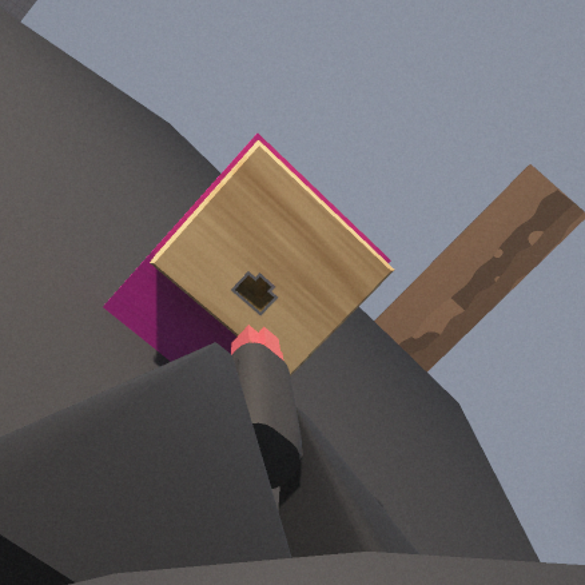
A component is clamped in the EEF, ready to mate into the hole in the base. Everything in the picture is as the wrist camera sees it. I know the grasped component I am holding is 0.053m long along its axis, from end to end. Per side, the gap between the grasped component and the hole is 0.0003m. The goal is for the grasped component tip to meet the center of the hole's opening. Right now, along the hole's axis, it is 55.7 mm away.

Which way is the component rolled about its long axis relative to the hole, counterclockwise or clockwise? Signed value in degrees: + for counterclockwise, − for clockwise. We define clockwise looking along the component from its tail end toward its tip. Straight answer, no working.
1
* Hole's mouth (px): x=254, y=293
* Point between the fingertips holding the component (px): x=258, y=385
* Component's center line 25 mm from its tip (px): x=259, y=388
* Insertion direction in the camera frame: [-0.06, -0.26, 0.96]
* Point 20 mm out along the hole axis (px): x=255, y=310
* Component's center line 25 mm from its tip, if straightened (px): x=259, y=388
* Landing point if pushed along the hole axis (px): x=254, y=291
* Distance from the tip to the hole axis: 0.7 mm
